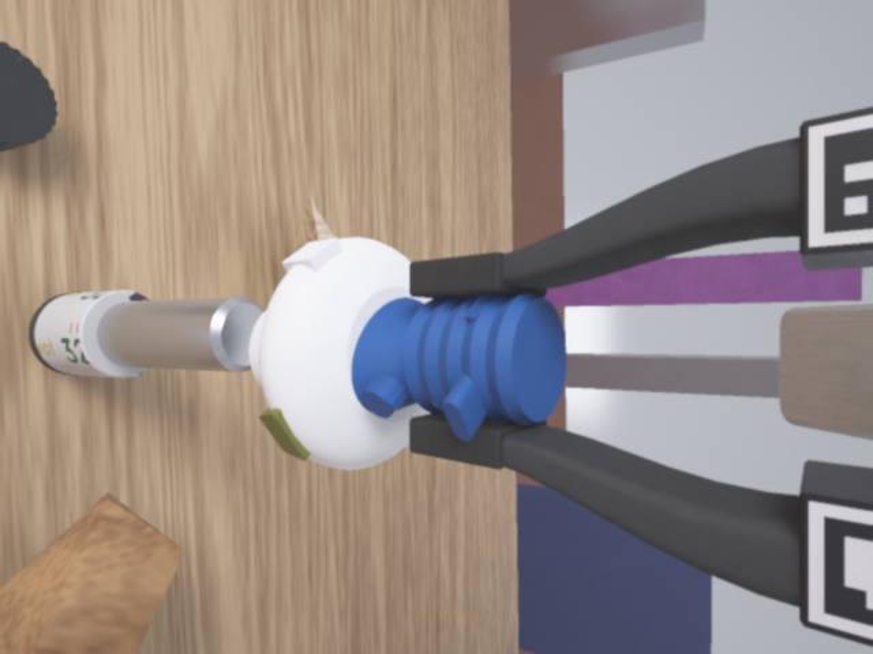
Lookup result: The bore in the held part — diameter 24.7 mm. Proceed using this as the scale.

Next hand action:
Tilt the held part's back end 11.9° away from the camera, pivoting on its leading end. Shift the held part 4 mm up in the image and 2 mm towards the camera. Then slide it straight on.
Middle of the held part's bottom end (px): (294, 350)
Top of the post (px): (246, 334)
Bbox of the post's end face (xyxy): [221, 303, 269, 365]
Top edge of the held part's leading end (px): (295, 299)
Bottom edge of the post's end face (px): (246, 365)
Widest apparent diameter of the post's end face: 62 px
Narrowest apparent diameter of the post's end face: 48 px
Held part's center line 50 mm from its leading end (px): (430, 355)
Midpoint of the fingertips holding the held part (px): (437, 355)
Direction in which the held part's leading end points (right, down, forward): [-0.79, 0.00, 0.62]
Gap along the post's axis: 17 mm
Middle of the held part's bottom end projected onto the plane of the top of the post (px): (252, 349)
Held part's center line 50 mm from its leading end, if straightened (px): (453, 353)
